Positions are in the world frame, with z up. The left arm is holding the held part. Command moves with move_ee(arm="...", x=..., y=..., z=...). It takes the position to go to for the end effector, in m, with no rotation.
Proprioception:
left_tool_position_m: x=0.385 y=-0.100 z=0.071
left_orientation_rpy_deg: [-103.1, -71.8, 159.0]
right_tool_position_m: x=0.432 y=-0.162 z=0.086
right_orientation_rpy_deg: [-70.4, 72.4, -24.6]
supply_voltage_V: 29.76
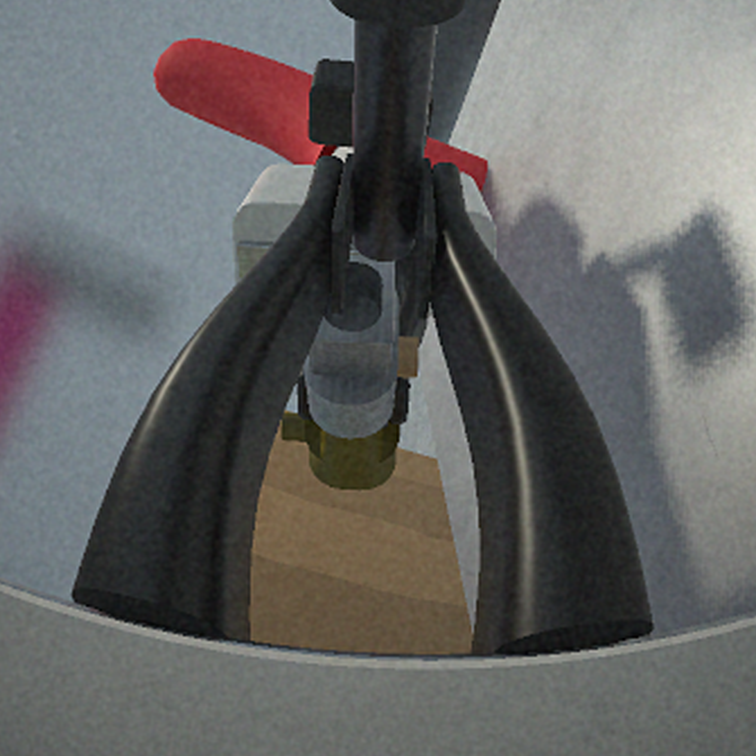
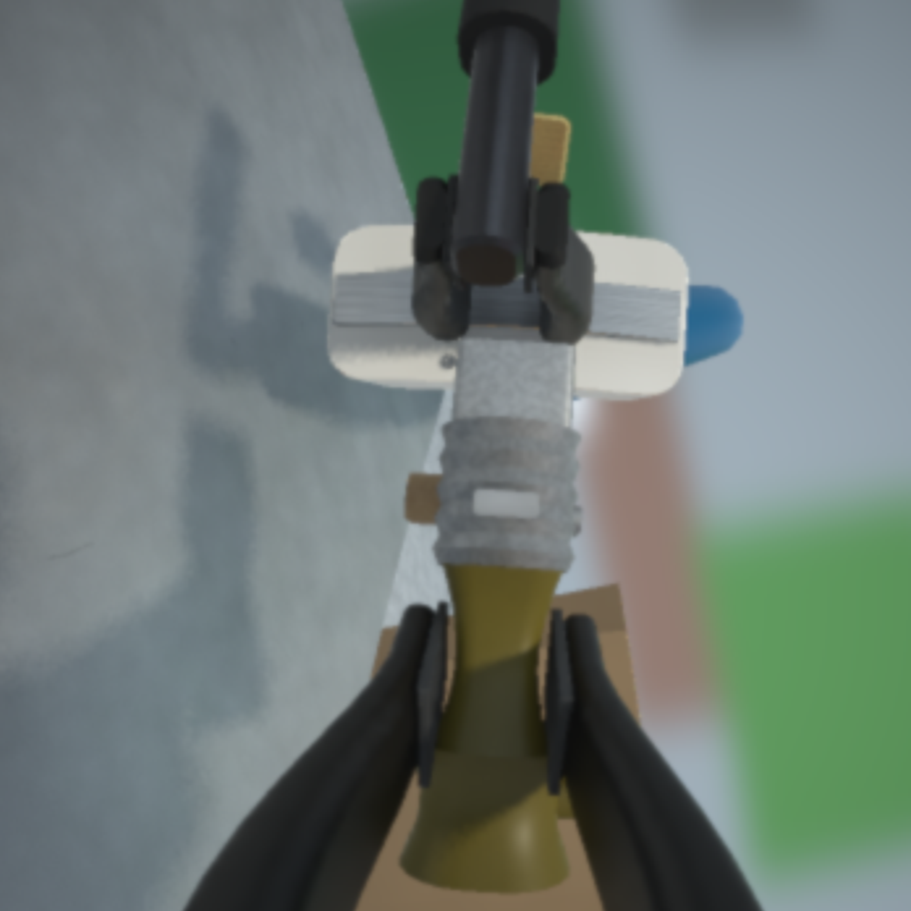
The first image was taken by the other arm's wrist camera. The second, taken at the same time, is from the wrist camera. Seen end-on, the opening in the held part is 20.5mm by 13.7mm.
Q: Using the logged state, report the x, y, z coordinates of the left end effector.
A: x=0.385 y=-0.100 z=0.071
